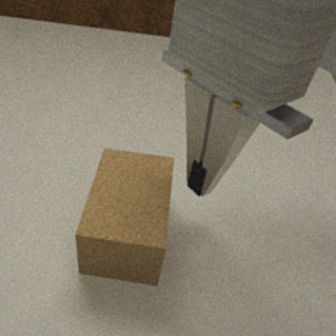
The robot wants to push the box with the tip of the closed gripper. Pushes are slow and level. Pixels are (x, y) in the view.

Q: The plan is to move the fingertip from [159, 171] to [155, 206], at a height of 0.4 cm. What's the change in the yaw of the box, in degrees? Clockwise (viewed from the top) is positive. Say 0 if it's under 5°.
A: 21

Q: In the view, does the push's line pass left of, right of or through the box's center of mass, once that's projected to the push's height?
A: Right of it

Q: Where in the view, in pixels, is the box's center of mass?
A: [129, 212]

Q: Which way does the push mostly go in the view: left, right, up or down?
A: down
